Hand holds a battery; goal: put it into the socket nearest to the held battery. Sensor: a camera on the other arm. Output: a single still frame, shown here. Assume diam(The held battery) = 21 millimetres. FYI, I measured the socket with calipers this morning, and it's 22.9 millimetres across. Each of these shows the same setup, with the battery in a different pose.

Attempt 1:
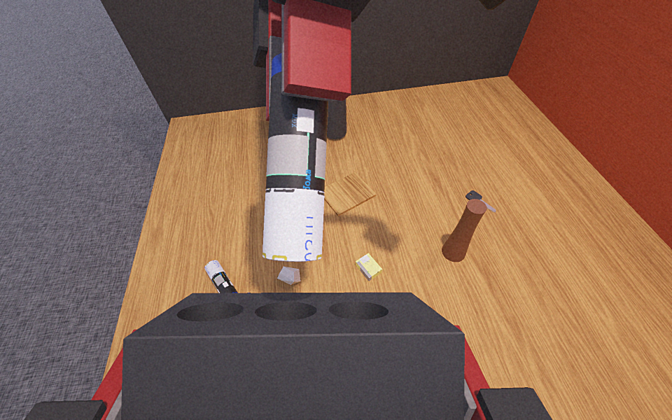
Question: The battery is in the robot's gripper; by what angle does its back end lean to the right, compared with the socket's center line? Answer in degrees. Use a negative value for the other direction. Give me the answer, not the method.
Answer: 2

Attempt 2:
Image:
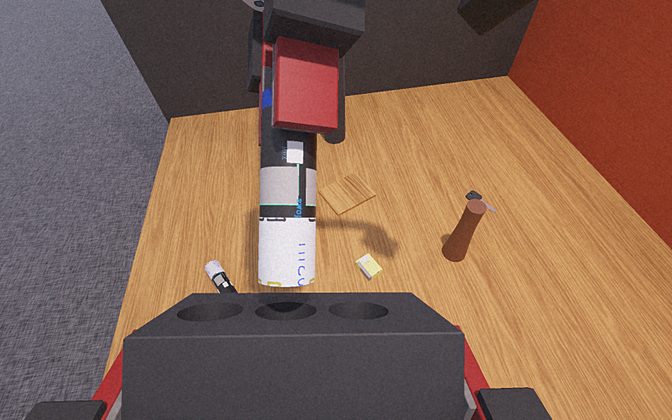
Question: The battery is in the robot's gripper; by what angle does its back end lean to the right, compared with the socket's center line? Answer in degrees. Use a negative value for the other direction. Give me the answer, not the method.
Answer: 0

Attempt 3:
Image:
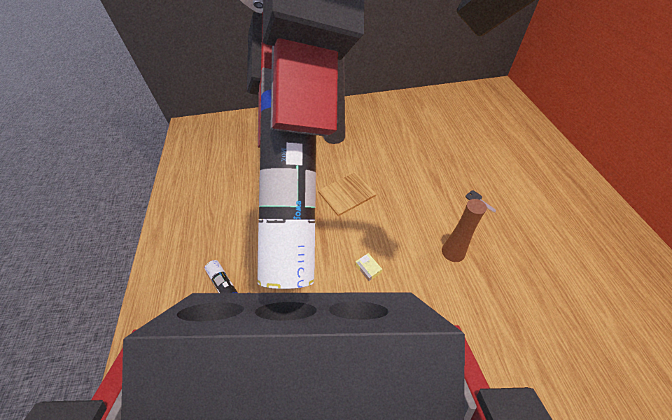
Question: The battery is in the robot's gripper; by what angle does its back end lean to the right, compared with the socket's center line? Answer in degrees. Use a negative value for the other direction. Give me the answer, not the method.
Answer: 0

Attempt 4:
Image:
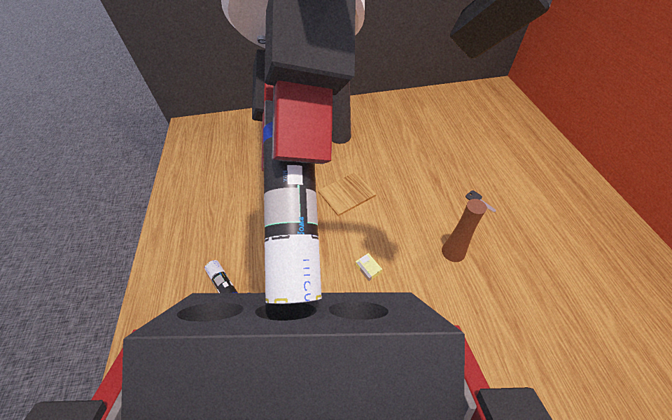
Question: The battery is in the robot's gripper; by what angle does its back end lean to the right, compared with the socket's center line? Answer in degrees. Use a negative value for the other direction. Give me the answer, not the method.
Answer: -3

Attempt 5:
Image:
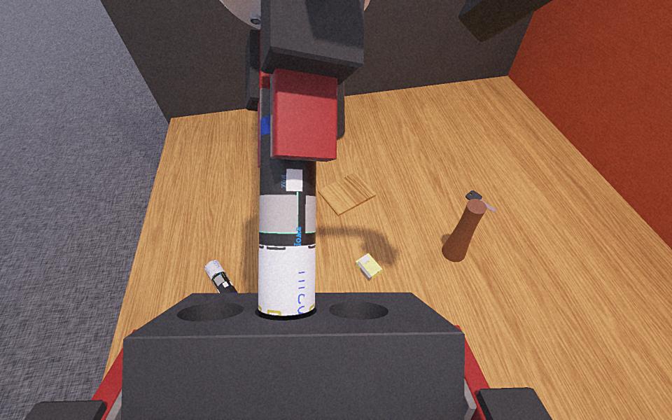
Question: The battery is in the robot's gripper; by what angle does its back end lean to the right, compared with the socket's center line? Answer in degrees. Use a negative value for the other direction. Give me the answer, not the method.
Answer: 0

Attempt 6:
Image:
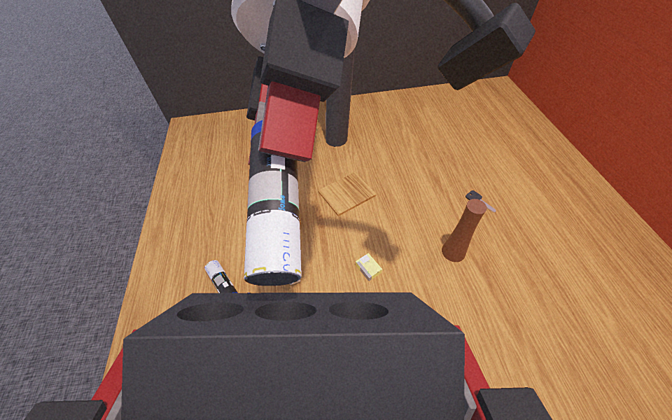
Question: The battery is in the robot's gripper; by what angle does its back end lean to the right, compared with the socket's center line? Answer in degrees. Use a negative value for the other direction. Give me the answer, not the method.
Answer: -1
